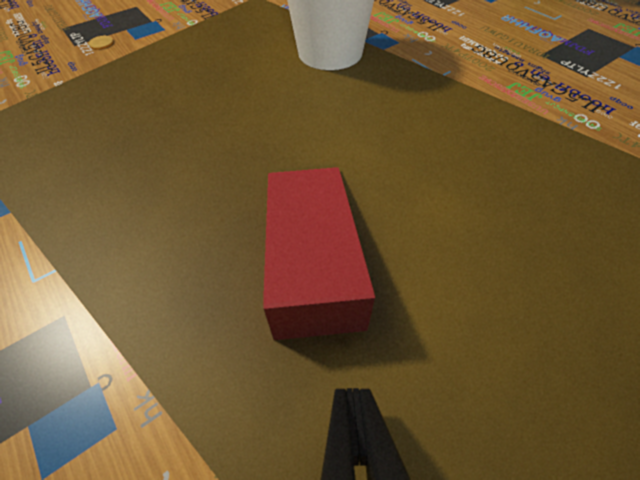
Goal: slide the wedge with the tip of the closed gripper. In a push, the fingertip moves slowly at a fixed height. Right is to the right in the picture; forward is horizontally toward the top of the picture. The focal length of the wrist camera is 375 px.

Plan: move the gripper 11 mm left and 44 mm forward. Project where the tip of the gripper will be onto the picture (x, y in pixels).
[323, 293]

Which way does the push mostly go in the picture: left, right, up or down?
up

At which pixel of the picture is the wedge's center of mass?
[312, 253]

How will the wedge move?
It slides along with almost no turn.

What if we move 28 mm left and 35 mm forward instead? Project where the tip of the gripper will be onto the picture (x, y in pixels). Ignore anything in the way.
[286, 310]

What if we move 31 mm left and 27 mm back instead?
[269, 470]
